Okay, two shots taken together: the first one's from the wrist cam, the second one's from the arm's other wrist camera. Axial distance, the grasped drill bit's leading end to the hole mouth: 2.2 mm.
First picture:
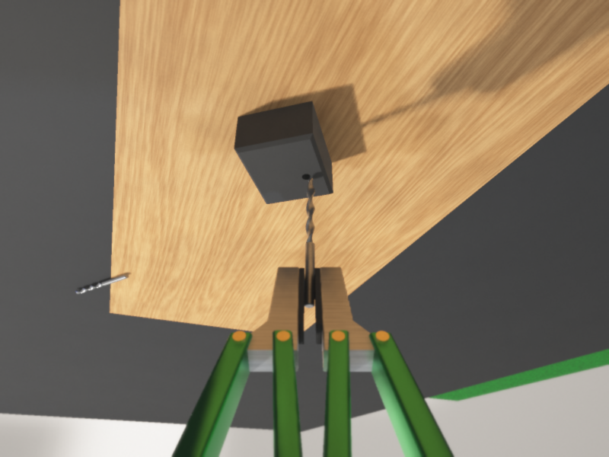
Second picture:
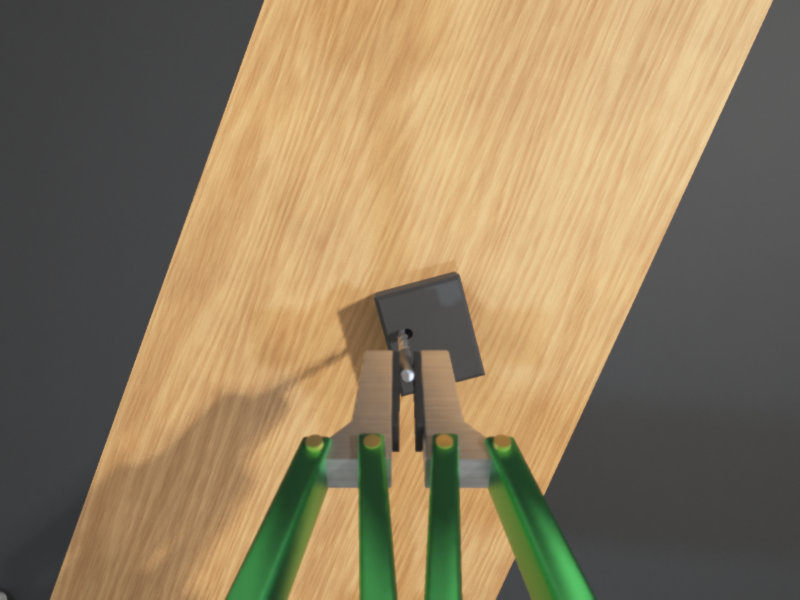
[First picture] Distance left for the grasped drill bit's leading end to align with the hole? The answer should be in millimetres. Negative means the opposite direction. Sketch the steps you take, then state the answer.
Leading end at (310, 180), hole at (306, 176)
Gap along the axis ≈ 2.2 mm
Pushed straight in, it lands at (310, 177)
Its miss has a component of 4.5 px right
Scale that way ≈ 1.95 px/mm
Offset = 4.5 / 1.95 = 2.3 mm
Final answer: +2.3
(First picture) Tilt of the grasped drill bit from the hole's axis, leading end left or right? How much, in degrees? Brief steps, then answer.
Leading end at (310, 180)
50 mm back along its center line: (309, 267)
If it were straight, that would be at (311, 268)
The difference has a component of 2.1 px left
At about 2.25 px/mm, that's 2.1 / 2.25 = 0.9 mm
Its back end leans asin(0.9 / 50) = 1° that way, so its leading end points right
Final answer: 1 degree right
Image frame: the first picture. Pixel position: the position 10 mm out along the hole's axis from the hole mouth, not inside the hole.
(306, 192)
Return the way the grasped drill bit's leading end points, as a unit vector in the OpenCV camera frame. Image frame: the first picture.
[0.02, -0.83, 0.55]
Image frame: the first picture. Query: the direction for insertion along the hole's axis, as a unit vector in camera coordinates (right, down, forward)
[0.00, -0.84, 0.54]
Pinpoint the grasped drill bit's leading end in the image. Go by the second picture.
(402, 333)
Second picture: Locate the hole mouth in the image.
(407, 333)
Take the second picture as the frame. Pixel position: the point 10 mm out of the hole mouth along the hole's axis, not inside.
(407, 338)
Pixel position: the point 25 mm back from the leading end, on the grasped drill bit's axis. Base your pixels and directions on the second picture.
(403, 346)
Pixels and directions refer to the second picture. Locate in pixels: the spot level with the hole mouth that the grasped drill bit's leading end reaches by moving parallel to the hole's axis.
(402, 333)
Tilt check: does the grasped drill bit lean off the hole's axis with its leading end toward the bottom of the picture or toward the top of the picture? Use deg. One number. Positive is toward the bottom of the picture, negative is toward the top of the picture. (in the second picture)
-1
